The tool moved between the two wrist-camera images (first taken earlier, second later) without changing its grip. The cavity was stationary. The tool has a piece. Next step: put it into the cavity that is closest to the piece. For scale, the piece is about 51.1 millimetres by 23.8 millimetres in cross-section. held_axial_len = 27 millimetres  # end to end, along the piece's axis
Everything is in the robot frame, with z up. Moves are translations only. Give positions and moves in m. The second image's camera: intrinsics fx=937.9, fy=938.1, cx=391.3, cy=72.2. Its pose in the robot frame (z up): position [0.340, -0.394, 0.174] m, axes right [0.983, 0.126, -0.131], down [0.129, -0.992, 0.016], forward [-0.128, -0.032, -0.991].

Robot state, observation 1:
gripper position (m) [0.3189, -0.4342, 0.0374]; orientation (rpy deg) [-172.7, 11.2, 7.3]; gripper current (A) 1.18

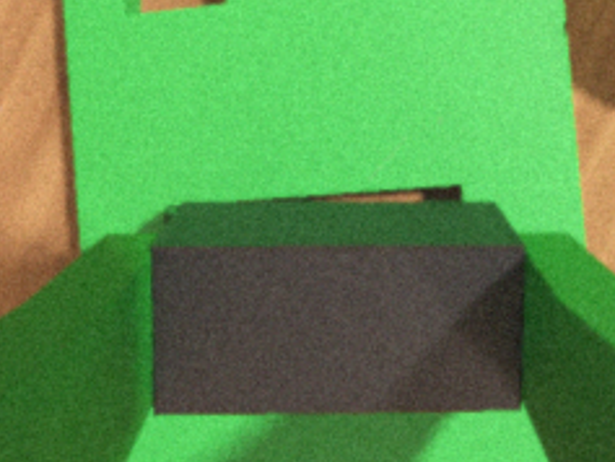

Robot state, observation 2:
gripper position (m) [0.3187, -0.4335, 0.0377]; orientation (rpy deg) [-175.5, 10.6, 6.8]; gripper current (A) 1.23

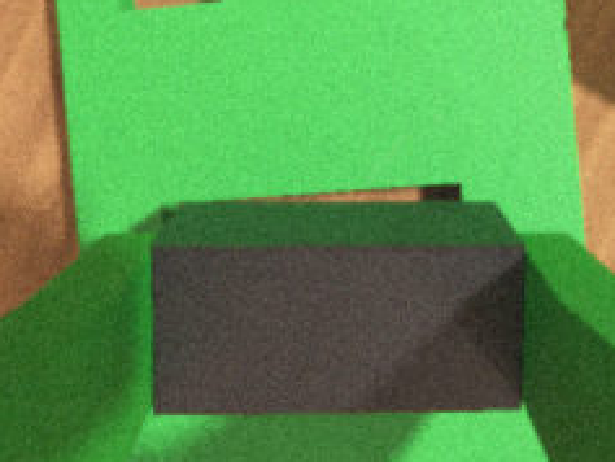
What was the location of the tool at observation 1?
[0.3189, -0.4342, 0.0374]

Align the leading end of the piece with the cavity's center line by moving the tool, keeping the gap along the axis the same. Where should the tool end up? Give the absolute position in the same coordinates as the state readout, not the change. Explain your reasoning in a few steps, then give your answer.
Now at [0.3187, -0.4335, 0.0377]
Move by [-0.0056, -0.0023, 0.0000]
x: 0.3187 - 0.0056 = 0.3131
y: -0.4335 - 0.0023 = -0.4358
z: 0.0377 + 0.0000 = 0.0377
Answer: [0.3131, -0.4358, 0.0377]

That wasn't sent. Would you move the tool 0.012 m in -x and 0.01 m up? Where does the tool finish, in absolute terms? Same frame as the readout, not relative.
[0.3067, -0.4335, 0.0477]
